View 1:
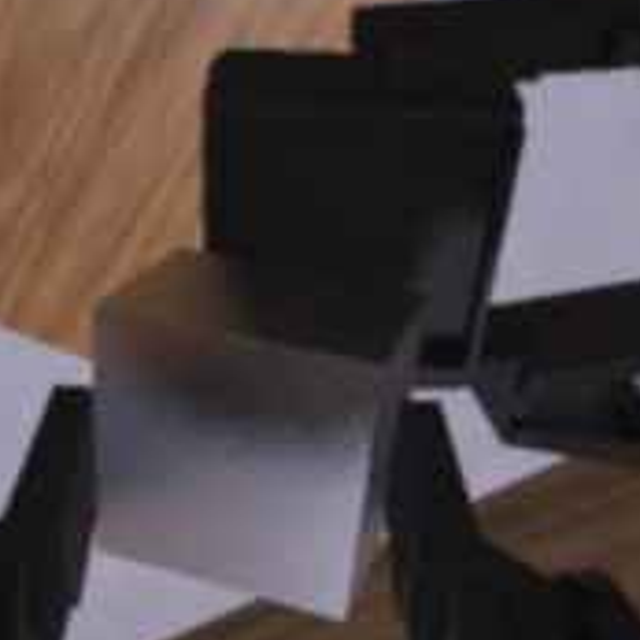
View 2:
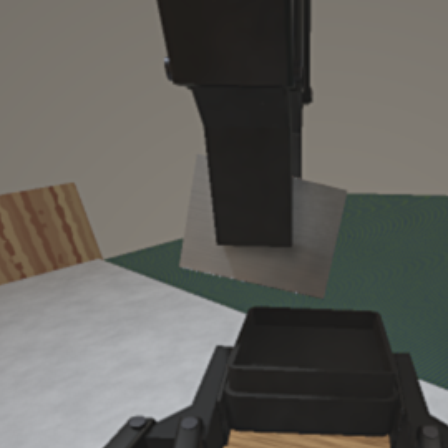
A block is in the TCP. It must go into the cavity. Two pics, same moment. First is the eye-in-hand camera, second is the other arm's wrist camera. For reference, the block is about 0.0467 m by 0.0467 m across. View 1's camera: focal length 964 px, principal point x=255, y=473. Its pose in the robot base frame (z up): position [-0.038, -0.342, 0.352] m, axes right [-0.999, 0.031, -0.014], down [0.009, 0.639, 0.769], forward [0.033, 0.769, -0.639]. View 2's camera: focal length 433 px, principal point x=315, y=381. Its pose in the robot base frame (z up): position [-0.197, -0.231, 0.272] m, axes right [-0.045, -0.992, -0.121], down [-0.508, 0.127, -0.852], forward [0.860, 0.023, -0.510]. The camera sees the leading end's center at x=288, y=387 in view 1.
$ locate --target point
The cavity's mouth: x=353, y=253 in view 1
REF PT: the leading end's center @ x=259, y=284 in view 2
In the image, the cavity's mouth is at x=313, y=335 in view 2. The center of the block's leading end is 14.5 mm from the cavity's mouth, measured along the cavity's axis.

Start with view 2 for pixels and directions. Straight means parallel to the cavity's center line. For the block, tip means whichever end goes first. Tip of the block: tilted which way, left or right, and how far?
11° to the left

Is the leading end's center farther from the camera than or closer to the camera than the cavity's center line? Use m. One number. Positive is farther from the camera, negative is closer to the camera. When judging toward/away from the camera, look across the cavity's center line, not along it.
0.013

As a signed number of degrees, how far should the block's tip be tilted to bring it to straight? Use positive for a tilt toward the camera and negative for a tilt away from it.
-19°

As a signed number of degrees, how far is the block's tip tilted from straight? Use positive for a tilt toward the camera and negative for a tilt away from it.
+19°

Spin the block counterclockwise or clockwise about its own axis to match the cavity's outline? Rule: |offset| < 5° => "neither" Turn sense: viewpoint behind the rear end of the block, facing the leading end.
neither

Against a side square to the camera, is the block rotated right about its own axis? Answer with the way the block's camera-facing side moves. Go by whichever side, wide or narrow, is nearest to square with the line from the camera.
no

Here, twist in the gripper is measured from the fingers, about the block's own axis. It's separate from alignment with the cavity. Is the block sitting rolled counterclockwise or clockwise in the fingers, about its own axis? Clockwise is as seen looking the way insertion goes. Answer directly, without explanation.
clockwise

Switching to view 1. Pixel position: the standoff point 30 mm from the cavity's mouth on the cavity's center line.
x=364, y=343

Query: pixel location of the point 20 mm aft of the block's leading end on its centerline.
x=252, y=433

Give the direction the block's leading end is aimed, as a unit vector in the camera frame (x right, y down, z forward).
[0.34, -0.47, 0.82]

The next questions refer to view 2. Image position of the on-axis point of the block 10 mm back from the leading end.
x=265, y=257

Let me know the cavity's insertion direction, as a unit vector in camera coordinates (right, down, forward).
[-0.04, 0.86, 0.51]

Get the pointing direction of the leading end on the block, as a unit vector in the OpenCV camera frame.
[-0.22, 0.96, 0.19]

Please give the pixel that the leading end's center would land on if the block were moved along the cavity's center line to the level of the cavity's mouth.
x=260, y=321

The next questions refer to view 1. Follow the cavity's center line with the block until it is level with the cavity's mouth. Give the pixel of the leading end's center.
x=288, y=344
